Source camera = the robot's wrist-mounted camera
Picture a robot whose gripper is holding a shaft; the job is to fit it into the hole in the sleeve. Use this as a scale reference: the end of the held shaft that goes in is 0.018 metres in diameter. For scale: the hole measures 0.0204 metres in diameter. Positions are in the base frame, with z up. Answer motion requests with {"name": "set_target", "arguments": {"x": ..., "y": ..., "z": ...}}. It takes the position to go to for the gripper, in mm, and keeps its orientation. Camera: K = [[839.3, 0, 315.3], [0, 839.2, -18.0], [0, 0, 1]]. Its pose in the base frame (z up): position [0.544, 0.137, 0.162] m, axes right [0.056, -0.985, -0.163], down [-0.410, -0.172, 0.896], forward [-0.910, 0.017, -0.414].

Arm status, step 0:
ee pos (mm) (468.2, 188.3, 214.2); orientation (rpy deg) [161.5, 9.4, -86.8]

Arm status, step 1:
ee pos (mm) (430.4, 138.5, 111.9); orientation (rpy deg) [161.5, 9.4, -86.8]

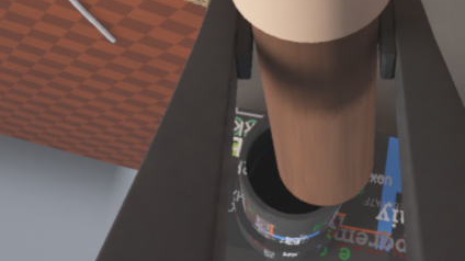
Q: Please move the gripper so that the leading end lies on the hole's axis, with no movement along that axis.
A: {"name": "set_target", "arguments": {"x": 430.4, "y": 144.0, "z": 110.7}}
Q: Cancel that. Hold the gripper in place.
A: {"name": "set_target", "arguments": {"x": 430.4, "y": 138.5, "z": 111.9}}
